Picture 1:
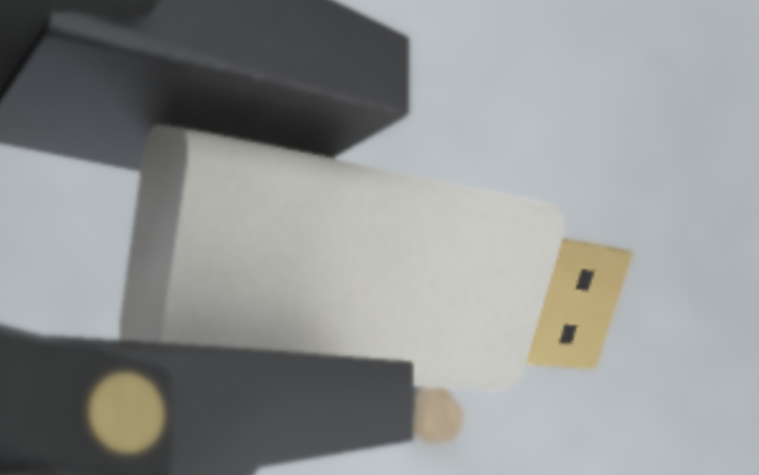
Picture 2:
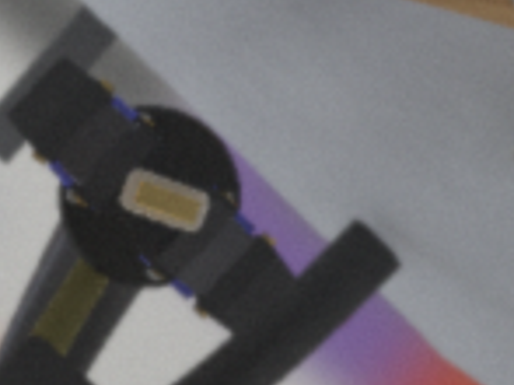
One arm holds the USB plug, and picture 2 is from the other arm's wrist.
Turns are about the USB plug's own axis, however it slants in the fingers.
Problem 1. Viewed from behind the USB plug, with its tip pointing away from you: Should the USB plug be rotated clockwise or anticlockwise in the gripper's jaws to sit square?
Anticlockwise
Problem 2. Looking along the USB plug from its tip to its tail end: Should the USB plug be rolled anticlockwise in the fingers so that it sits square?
No
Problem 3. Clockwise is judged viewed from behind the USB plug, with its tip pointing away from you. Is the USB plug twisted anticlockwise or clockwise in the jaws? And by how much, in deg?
23 degrees clockwise
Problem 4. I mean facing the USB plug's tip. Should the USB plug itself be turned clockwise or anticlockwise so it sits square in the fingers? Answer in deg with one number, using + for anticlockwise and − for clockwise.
-23
